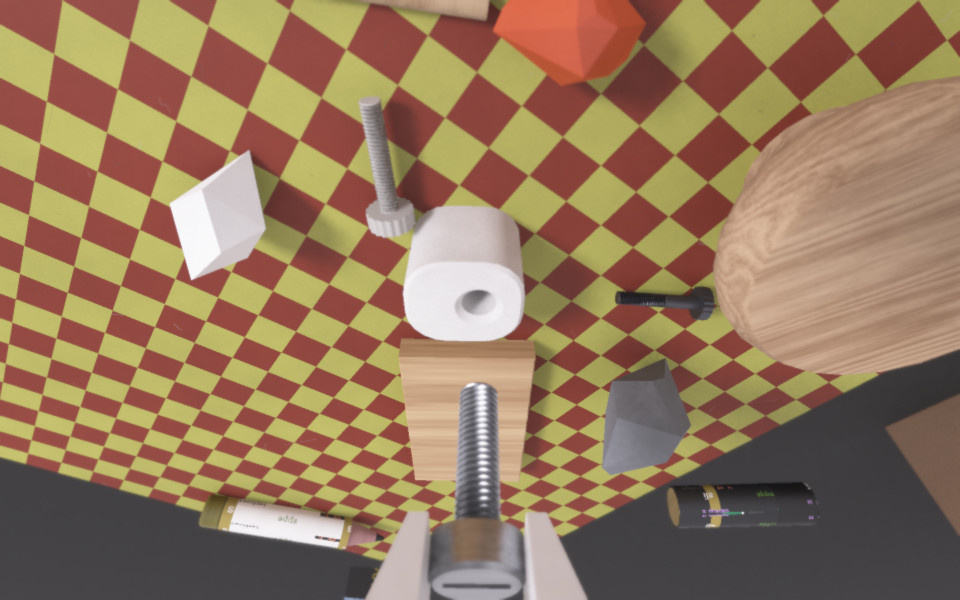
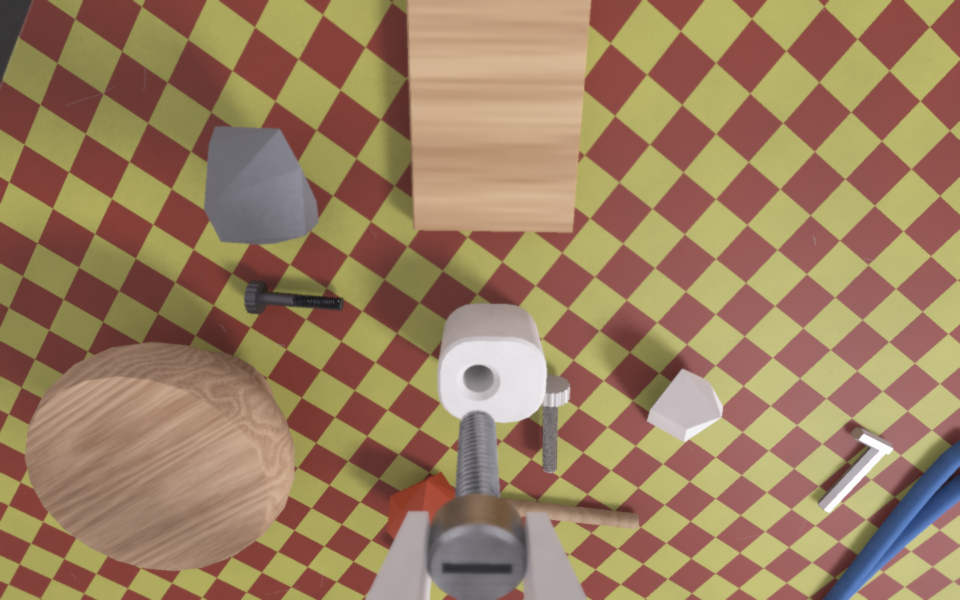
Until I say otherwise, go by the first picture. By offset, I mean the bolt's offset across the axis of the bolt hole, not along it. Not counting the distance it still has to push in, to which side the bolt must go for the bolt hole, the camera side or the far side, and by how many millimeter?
To the camera side, 3.2 mm.
